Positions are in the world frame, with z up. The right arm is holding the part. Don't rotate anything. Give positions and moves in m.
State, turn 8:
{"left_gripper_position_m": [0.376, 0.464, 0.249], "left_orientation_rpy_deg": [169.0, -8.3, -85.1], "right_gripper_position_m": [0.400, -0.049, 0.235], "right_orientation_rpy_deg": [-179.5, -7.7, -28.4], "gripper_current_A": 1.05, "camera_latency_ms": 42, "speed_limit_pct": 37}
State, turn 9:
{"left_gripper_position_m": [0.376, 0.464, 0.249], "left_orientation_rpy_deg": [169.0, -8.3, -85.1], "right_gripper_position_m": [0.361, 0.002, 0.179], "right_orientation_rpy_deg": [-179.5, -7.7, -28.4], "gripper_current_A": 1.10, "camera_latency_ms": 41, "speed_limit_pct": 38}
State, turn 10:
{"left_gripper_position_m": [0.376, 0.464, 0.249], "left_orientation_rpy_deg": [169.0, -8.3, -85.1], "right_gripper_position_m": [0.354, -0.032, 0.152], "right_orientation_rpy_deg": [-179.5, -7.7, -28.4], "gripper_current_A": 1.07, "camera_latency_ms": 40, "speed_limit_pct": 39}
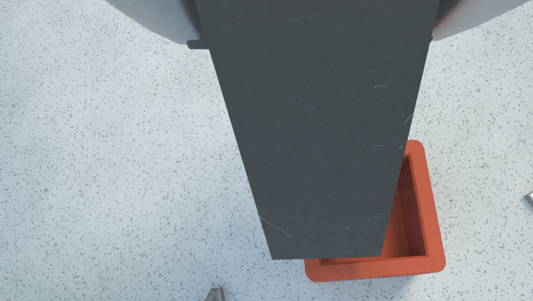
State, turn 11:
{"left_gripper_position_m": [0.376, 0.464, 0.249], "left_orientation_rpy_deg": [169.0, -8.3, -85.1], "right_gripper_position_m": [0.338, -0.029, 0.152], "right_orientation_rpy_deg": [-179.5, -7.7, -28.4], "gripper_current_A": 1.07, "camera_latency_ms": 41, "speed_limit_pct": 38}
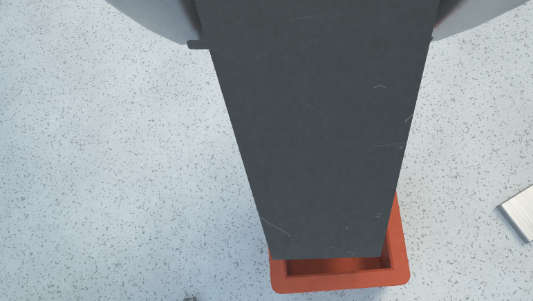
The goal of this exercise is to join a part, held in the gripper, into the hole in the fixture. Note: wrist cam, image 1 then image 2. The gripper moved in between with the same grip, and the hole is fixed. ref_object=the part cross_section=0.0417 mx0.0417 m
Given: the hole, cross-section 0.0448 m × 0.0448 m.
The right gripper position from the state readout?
[0.338, -0.029, 0.152]
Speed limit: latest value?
38%
